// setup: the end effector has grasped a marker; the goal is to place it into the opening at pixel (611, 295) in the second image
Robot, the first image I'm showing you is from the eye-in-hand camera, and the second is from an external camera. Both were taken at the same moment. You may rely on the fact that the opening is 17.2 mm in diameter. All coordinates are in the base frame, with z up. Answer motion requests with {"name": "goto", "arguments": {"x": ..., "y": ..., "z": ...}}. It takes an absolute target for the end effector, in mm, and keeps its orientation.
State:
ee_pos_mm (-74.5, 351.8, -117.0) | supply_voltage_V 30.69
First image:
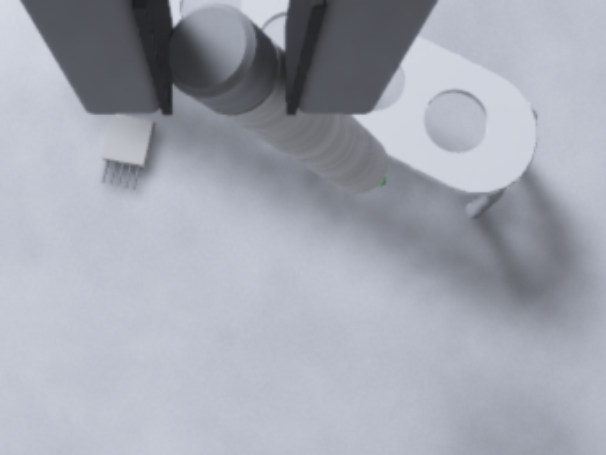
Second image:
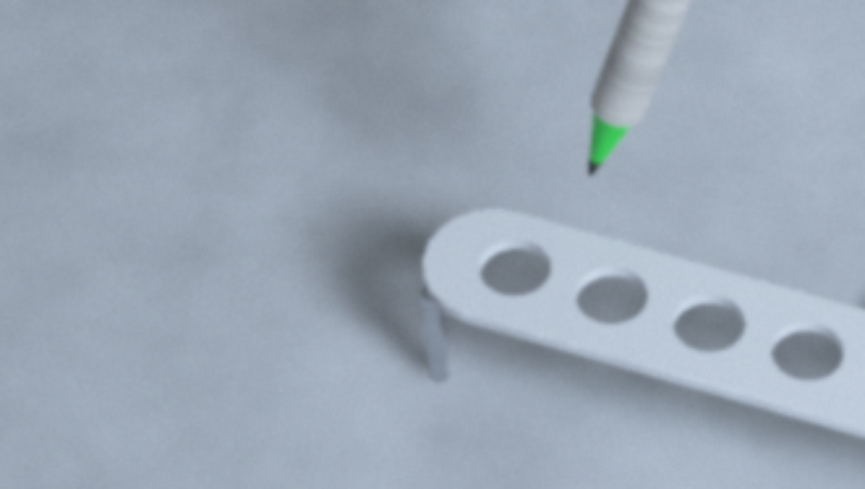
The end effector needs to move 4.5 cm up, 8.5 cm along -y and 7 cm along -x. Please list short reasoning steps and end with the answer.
Now at (-74.5, 351.8, -117.0)
Move by (-70.0, -85.0, 45.0)
x: -74.5 - 70.0 = -144.5
y: 351.8 - 85.0 = 266.8
z: -117.0 + 45.0 = -72.0
So: {"name": "goto", "arguments": {"x": -144.5, "y": 266.8, "z": -72.0}}

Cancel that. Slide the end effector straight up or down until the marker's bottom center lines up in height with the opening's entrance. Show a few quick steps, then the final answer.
Now at (-74.5, 351.8, -117.0)
Move by (0.0, 0.0, -10.1)
x: -74.5 + 0.0 = -74.5
y: 351.8 + 0.0 = 351.8
z: -117.0 - 10.1 = -127.1
So: {"name": "goto", "arguments": {"x": -74.5, "y": 351.8, "z": -127.1}}

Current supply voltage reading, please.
30.69 V
